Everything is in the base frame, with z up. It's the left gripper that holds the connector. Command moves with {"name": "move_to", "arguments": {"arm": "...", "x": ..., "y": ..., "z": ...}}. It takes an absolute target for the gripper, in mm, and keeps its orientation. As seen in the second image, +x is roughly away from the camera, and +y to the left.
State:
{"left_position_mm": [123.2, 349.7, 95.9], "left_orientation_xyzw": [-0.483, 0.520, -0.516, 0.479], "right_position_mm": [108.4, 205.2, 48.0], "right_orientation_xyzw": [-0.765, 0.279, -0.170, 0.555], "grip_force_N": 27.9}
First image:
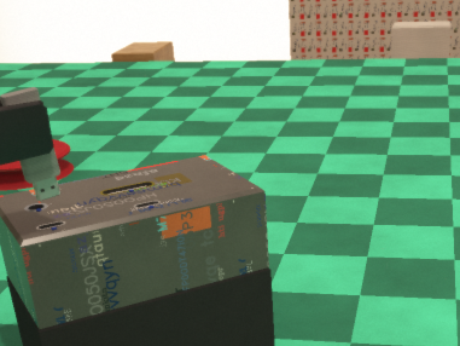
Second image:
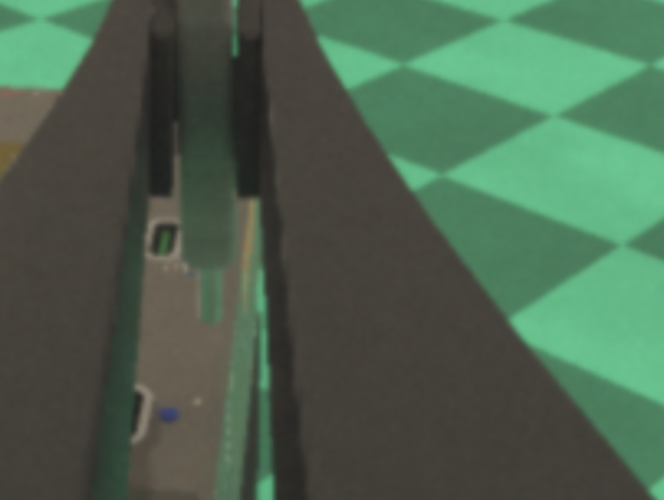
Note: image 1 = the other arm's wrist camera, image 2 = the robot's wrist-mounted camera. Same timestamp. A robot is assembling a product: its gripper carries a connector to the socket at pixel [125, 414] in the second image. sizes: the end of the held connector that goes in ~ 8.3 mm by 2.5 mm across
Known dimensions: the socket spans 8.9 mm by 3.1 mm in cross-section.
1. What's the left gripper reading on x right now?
123.2
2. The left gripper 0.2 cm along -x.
{"name": "move_to", "arguments": {"arm": "left", "x": 121.2, "y": 349.7, "z": 95.9}}
